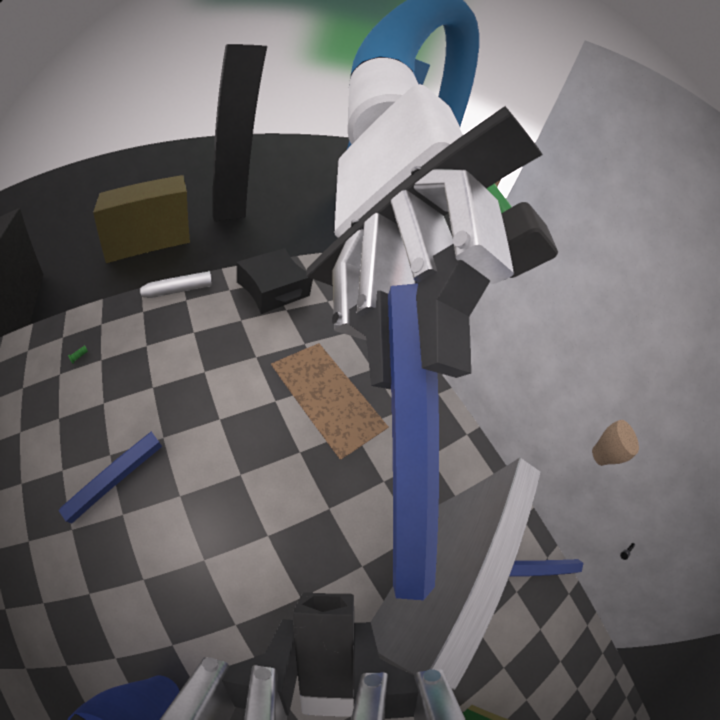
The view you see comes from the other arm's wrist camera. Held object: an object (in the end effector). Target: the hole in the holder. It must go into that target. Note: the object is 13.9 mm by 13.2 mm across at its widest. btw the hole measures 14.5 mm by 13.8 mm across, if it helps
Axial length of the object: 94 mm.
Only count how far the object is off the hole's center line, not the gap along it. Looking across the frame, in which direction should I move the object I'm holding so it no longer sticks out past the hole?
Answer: To the left.
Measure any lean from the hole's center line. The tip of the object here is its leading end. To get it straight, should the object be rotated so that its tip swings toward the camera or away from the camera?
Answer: Toward the camera
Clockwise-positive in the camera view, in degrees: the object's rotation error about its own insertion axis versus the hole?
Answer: -19°
